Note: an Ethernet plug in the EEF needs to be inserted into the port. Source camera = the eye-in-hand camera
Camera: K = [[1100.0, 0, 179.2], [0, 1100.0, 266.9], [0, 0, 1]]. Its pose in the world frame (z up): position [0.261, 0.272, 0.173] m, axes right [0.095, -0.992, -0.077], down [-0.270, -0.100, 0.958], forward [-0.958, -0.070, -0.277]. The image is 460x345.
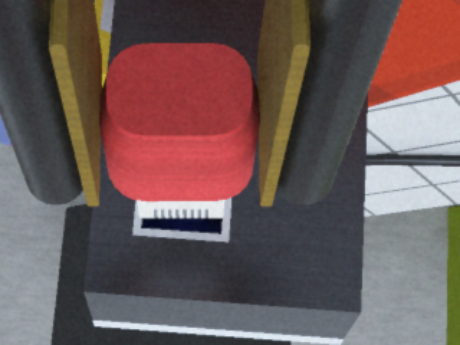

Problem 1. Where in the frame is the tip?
(181, 195)
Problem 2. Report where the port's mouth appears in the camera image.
(183, 208)
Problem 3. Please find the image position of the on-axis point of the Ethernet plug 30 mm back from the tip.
(179, 106)
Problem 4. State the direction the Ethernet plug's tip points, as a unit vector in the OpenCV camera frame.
[0.01, 0.28, 0.96]
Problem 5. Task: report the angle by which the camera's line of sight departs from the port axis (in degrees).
19°
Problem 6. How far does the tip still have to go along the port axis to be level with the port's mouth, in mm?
15 mm
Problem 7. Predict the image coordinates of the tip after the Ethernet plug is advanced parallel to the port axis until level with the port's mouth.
(181, 229)
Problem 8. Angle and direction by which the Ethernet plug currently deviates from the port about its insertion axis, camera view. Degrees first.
4° counterclockwise
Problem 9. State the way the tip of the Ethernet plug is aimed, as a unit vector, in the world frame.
[-0.99, -0.10, 0.00]
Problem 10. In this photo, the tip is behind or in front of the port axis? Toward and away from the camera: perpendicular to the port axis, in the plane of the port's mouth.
In front
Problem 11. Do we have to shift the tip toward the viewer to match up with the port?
No
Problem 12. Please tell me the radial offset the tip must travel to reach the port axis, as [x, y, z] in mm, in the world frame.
[0.0, 0.0, -3.4]
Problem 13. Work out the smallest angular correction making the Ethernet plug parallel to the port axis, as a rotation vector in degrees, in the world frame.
[0, 0, 0]
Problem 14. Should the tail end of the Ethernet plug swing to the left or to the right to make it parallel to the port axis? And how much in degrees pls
0°
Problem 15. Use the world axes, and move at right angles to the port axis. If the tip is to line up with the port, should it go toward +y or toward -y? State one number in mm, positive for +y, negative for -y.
0
